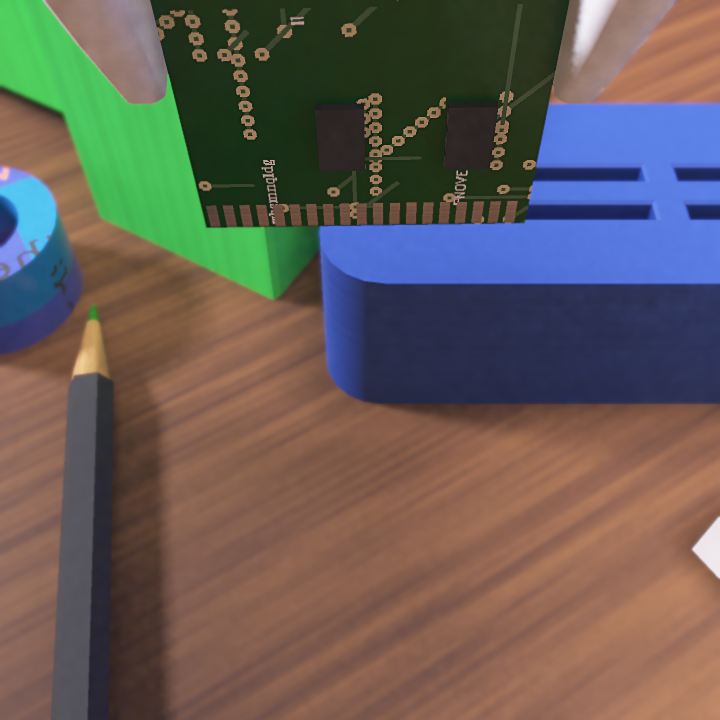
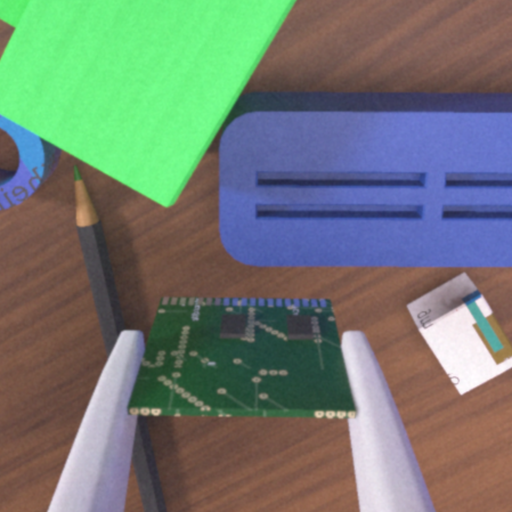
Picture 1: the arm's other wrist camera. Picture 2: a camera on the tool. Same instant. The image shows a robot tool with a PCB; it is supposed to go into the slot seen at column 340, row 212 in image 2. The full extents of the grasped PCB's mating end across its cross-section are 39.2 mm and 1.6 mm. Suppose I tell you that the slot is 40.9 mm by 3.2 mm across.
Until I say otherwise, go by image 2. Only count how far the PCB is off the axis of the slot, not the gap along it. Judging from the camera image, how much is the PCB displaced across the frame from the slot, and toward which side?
26.0 mm toward the left

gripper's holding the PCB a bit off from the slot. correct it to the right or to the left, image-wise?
to the right

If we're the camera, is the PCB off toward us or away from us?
away from us

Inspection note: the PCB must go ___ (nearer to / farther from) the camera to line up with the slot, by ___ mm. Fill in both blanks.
Nearer to, 12.0 mm

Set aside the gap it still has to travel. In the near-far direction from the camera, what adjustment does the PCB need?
Move it nearer the camera.
